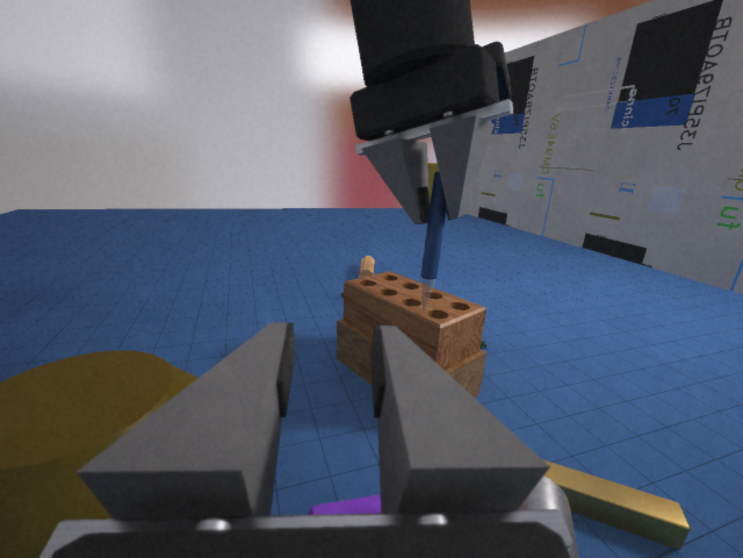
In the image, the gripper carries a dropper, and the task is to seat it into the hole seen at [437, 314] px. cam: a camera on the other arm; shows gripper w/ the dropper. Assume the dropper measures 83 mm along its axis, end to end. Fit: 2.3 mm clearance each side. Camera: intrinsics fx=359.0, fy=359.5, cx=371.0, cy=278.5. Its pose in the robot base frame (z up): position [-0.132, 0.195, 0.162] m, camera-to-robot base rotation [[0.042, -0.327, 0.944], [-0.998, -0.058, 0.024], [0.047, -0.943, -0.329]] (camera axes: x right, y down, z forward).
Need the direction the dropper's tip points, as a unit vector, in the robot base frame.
[-0.14, 0.05, -0.99]
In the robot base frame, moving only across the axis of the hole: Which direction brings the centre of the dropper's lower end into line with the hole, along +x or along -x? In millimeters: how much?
-x, 0.2 mm
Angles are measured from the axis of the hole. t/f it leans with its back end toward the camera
false
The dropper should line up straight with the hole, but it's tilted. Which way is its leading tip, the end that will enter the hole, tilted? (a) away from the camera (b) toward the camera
b
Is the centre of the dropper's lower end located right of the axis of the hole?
No
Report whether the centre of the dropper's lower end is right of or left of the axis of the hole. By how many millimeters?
Left, 8.8 mm
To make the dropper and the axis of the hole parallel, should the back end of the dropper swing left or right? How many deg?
Left, 2 degrees
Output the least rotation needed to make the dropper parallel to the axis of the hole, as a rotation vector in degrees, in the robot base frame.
[-3, -8, 0]
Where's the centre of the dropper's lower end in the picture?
[424, 309]
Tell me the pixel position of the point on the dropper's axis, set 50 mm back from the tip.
[435, 229]
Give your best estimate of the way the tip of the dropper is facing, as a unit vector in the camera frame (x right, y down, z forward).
[-0.11, 0.97, 0.20]
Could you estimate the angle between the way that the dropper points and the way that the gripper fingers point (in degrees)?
16 degrees
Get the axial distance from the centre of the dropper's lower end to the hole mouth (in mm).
2.4 mm
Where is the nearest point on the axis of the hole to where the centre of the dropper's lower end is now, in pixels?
[438, 310]
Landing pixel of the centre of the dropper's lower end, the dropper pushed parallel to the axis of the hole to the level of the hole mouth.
[423, 313]
